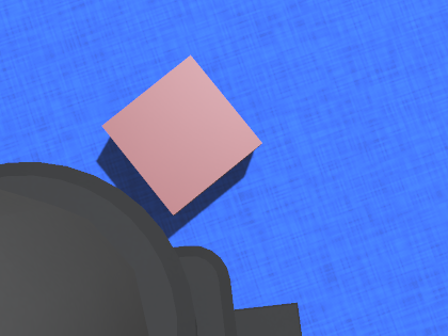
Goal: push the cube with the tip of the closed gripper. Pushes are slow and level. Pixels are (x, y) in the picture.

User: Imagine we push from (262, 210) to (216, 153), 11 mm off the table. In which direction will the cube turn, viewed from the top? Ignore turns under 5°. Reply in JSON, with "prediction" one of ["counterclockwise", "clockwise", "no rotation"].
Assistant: {"prediction": "counterclockwise"}
